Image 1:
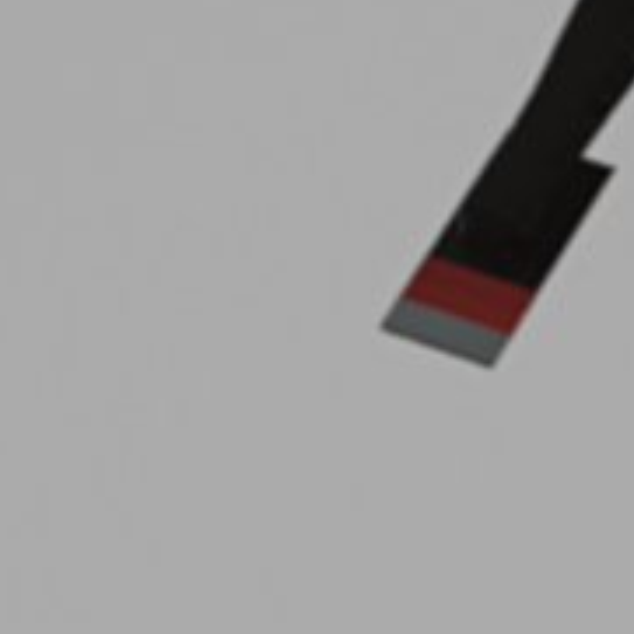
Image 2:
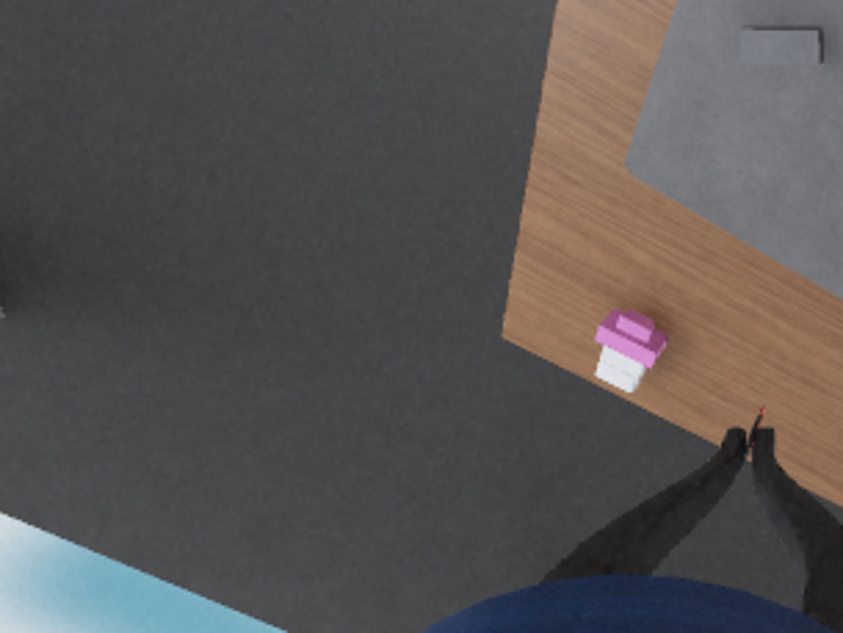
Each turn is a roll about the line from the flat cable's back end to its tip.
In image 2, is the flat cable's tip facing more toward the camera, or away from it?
away
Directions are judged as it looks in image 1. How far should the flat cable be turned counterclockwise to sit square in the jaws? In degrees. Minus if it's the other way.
-18
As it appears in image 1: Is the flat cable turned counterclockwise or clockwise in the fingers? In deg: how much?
counterclockwise, 18 degrees
